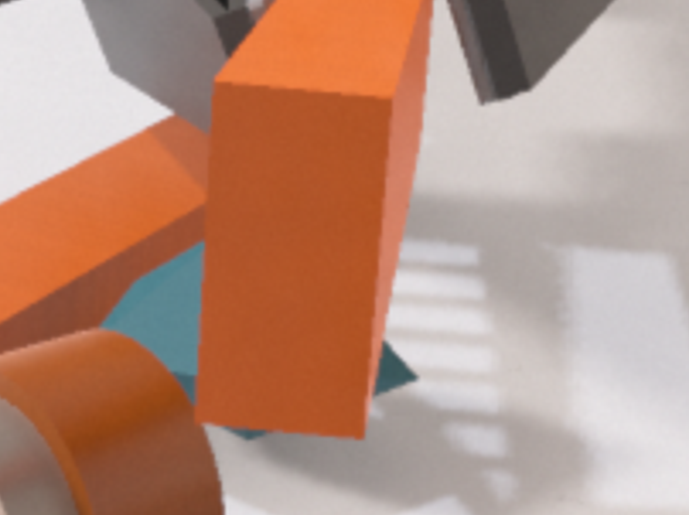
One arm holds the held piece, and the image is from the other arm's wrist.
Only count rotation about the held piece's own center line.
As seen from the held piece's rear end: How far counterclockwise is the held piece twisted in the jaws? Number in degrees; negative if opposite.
23

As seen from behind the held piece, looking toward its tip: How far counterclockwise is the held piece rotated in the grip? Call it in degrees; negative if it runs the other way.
23

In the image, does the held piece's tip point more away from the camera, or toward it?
Toward
